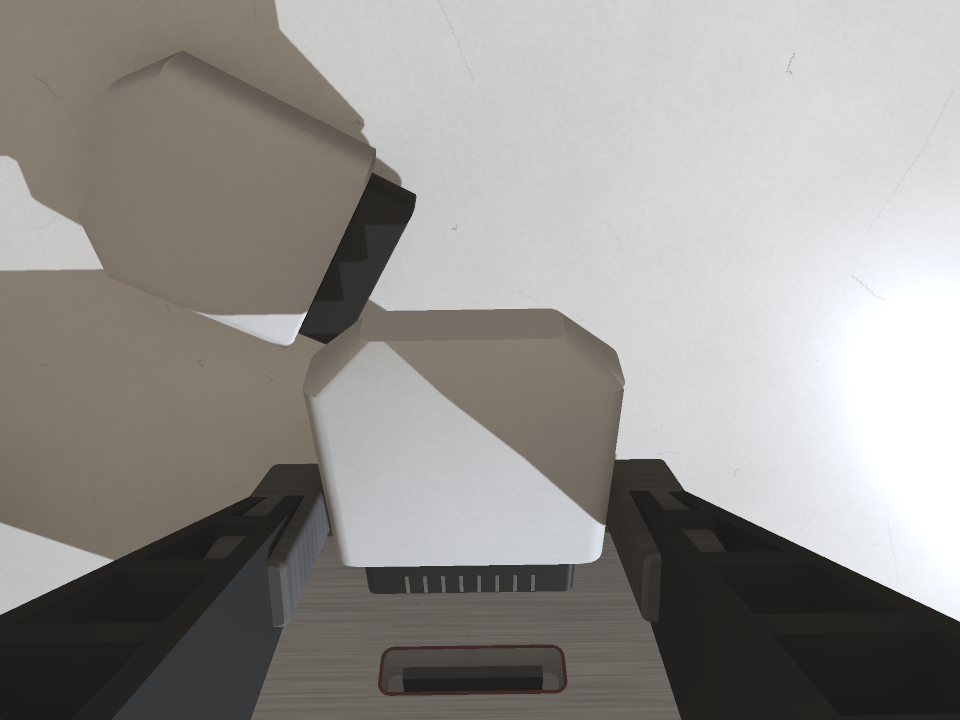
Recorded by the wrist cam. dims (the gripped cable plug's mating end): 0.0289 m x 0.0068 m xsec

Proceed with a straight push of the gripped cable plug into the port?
Yes. It's lined up and straight, so push it straight in.
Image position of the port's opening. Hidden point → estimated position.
(472, 669)
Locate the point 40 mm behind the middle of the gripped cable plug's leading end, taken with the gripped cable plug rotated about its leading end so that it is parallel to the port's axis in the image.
(463, 344)
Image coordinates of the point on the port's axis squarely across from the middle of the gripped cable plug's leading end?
(469, 574)
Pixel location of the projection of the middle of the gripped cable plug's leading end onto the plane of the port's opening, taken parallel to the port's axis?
(473, 669)
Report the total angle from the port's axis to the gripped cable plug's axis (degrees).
0°
